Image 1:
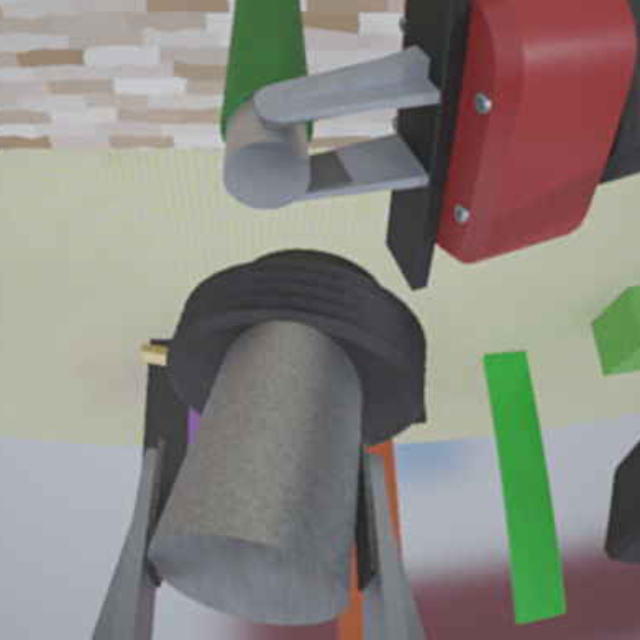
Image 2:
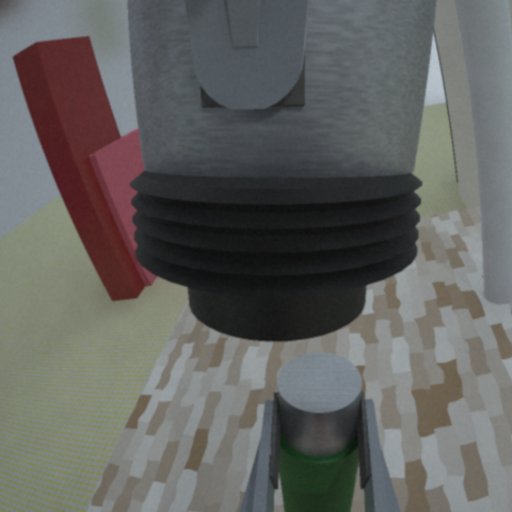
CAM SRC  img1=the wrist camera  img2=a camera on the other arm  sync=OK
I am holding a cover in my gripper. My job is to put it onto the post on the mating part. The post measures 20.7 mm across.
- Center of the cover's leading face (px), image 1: (310, 302)
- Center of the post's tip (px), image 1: (266, 177)
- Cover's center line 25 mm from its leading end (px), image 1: (289, 404)
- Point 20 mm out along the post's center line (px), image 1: (265, 237)
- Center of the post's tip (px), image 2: (319, 380)
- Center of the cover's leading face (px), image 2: (277, 297)
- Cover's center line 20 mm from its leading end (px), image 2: (276, 188)
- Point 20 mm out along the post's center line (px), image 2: (320, 317)
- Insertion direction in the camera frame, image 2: [0.00, 0.92, 0.38]
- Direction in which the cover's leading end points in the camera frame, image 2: [-0.01, 0.98, 0.21]
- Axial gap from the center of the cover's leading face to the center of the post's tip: 31.3 mm
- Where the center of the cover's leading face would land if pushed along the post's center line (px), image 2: (284, 407)
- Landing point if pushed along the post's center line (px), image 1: (304, 201)

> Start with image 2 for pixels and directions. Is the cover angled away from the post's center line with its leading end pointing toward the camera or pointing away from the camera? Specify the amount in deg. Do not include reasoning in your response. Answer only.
Toward, 11°

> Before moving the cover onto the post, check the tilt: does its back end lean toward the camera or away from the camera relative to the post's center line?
Away

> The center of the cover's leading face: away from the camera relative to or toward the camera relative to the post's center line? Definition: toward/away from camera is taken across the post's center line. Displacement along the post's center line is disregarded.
Toward

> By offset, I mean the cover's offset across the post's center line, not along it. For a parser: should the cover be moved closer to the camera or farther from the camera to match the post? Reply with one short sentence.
It should be moved farther from the camera.
